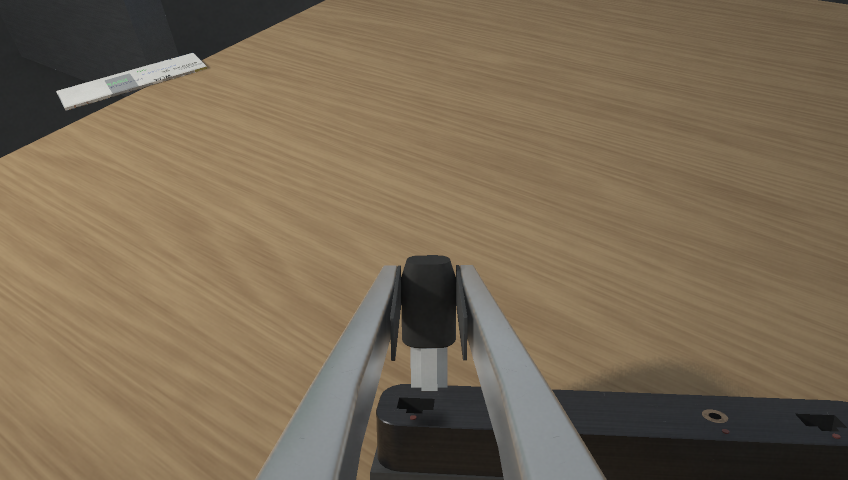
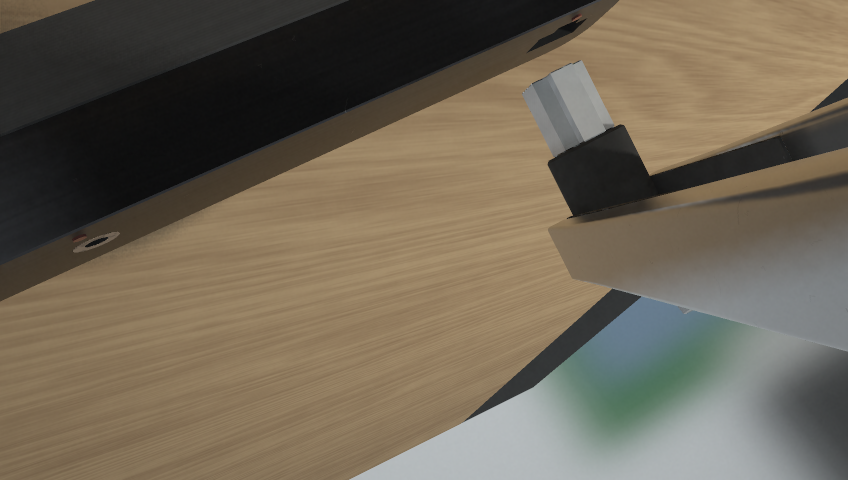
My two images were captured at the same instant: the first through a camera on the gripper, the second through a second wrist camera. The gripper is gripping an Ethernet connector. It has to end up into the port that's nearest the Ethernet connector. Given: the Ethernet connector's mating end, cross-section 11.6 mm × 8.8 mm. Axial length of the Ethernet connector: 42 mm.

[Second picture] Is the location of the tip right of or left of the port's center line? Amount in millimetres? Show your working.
Tip at [550, 76], port at [556, 35]
Gap along the axis ≈ 6.7 mm
Pushed straight in, it lands at [535, 47]
Its miss has a component of 23.8 px left
Scale that way ≈ 5.23 px/mm
Offset = 23.8 / 5.23 = 4.6 mm
Answer: Left, 4.6 mm

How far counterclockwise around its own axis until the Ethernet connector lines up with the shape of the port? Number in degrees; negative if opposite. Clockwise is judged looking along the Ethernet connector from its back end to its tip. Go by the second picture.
-5

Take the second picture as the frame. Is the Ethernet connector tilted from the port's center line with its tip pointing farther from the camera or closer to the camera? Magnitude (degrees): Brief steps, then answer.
If it were straight, the Ethernet connector would be seen about 83° from end-on
It's seen about 83° from end-on
Its back end leans 83 - 83 = 0°
Answer: 0°
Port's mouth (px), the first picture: [415, 403]
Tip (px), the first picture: [429, 382]
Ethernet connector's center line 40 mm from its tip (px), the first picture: [428, 265]
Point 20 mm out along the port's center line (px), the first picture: [415, 347]
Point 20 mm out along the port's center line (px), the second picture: [601, 124]
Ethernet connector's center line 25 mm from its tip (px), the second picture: [606, 186]
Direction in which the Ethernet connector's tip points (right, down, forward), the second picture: [-0.45, -0.89, -0.02]
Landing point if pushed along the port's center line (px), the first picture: [429, 401]
